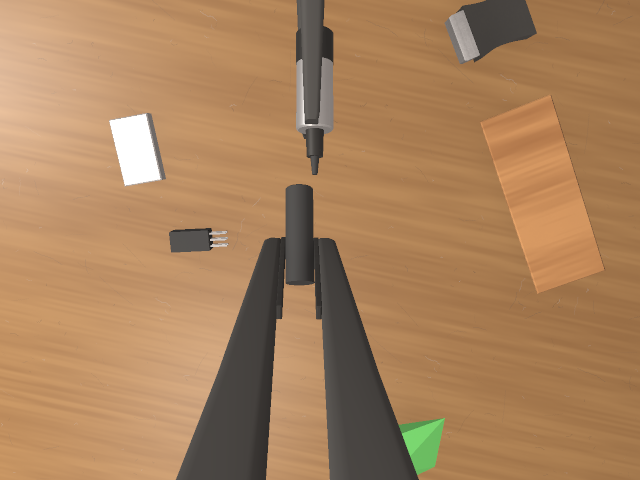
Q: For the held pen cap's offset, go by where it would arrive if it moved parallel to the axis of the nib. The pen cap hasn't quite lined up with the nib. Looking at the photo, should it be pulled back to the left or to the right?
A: It should be pulled back to the right.
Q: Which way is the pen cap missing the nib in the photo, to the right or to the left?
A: It's missing it to the left.
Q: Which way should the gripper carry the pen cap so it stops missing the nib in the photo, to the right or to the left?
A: It should carry it to the right.
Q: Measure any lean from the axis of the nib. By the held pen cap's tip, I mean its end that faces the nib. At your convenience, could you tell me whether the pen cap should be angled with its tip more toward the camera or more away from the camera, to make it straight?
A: Toward
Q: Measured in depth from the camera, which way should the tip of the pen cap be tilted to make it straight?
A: Toward the camera
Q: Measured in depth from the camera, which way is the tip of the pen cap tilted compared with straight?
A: Away from the camera
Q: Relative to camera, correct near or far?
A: Far
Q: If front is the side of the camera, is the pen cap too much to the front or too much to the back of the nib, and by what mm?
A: Too much to the front, 4.2 mm.
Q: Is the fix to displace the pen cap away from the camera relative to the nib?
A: Yes
